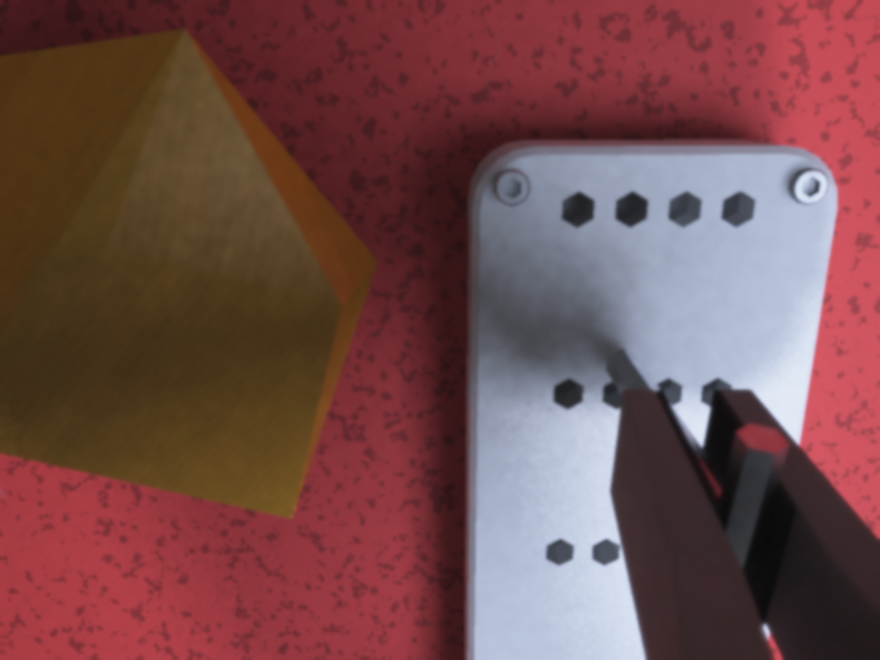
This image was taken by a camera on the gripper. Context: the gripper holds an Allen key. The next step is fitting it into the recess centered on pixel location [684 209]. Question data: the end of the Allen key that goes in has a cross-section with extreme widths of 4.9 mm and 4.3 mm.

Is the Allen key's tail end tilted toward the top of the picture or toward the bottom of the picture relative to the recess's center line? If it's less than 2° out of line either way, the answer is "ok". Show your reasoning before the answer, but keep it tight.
Tip at (619, 361)
30 mm back along its center line: (709, 495)
If it were straight, that would be at (682, 454)
The difference has a component of 44.5 px toward the bottom of the picture
At about 8.0 px/mm, that's 44.5 / 8.0 = 5.6 mm
Its tail end leans asin(5.6 / 30) = 11° that way, so its tip points toward the top of the picture
Answer: Down

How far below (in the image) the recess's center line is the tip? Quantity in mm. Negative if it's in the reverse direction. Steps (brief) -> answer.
Tip at (619, 361), recess at (684, 209)
Gap along the axis ≈ 2.0 mm
Pushed straight in, it lands at (616, 356)
Its miss has a component of 147.9 px toward the bottom of the picture
Scale that way ≈ 6.6 px/mm
Offset = 147.9 / 6.6 = 22.4 mm
Answer: 22.4

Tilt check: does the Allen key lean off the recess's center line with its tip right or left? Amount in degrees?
7° left
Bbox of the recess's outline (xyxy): [668, 191, 701, 226]
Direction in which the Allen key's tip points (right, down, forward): [-0.13, -0.47, 0.87]
